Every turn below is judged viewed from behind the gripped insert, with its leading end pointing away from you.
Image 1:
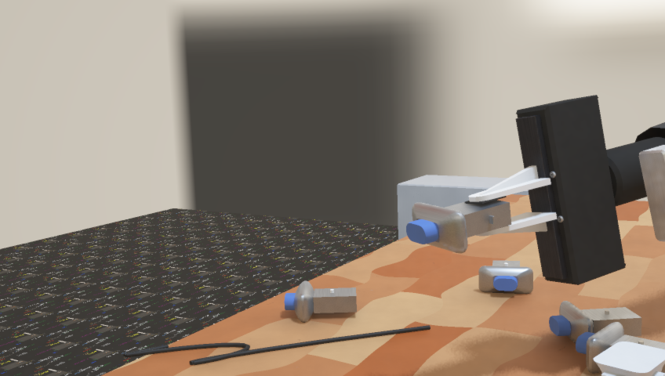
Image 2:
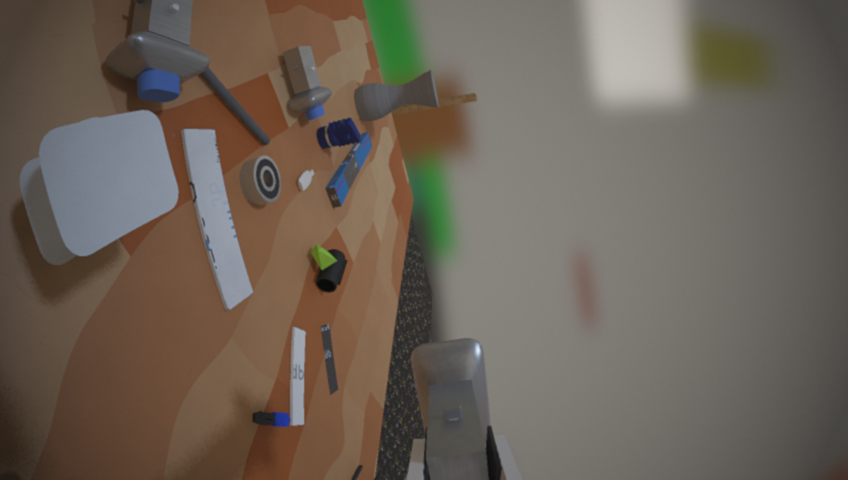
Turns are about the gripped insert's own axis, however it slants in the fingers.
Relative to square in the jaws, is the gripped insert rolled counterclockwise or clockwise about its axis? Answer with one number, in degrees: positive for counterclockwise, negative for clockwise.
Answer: 7

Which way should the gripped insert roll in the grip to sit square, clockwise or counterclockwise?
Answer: clockwise

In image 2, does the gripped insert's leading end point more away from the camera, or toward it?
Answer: away
